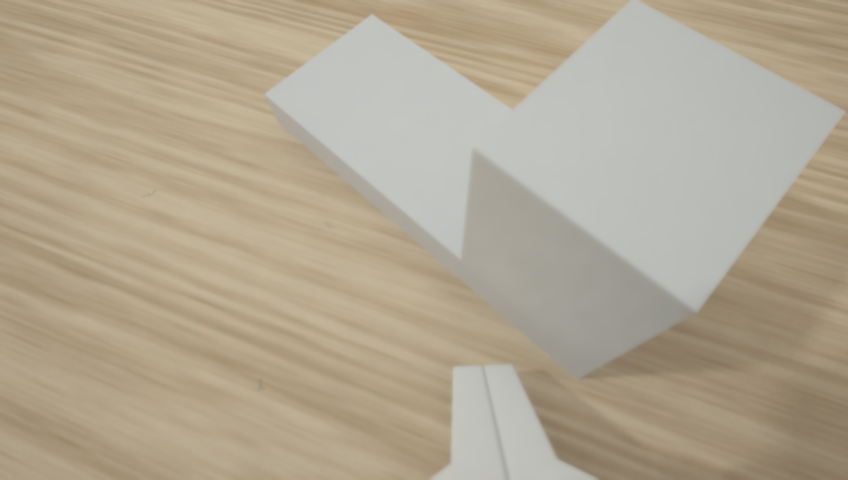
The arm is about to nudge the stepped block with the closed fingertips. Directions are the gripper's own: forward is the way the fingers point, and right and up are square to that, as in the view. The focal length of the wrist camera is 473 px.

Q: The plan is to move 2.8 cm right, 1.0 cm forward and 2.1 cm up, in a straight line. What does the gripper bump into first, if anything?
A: The stepped block
